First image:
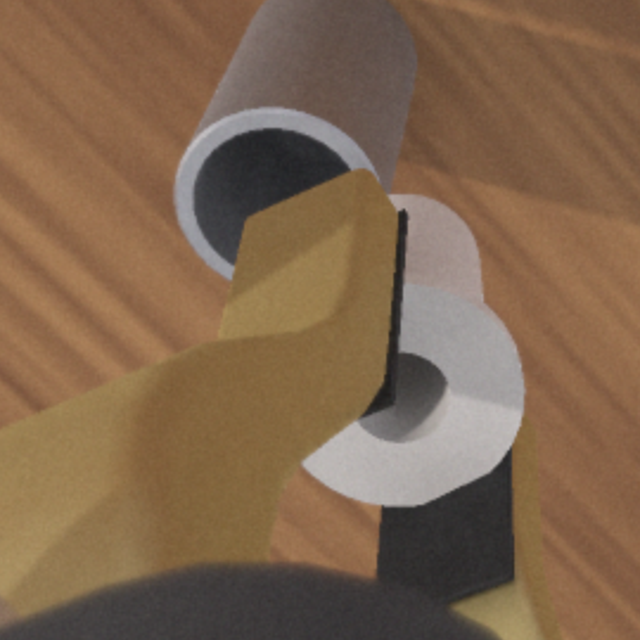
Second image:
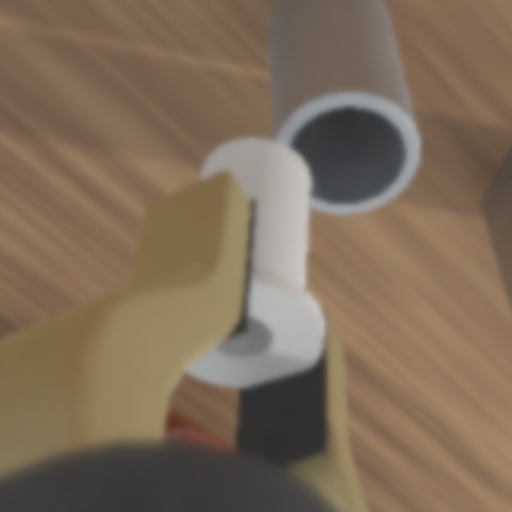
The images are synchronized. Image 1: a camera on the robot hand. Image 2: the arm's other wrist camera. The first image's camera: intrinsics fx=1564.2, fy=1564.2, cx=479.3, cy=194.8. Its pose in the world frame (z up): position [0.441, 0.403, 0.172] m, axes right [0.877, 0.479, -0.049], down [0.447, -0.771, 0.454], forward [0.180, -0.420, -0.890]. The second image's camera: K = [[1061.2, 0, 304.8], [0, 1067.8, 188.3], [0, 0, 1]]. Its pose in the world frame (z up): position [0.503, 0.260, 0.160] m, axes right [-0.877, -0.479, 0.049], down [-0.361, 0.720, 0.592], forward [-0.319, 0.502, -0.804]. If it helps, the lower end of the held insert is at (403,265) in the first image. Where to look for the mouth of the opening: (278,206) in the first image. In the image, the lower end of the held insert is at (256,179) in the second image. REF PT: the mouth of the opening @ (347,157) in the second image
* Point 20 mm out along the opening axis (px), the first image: (240,313)
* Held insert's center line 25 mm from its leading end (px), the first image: (400,389)
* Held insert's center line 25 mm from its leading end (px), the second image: (240,326)
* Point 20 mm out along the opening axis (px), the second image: (360,248)
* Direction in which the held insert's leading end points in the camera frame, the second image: [0.04, -0.68, 0.73]
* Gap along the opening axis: 7.4 mm
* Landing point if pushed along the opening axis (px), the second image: (255,147)
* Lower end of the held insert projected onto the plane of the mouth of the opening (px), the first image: (410,228)
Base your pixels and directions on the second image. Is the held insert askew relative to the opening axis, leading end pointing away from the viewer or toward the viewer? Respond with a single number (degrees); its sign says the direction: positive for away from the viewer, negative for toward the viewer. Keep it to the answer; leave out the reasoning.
-6.5
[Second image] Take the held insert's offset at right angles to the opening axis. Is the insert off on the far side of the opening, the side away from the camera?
No
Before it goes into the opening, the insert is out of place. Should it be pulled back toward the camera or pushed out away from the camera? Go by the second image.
Pushed out
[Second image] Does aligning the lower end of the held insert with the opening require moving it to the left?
No
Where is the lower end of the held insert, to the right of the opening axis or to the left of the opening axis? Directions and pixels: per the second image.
Left
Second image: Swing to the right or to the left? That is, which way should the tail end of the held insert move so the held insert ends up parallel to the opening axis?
Right
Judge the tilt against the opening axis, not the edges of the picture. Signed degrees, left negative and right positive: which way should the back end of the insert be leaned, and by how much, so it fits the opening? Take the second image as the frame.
+5.3°
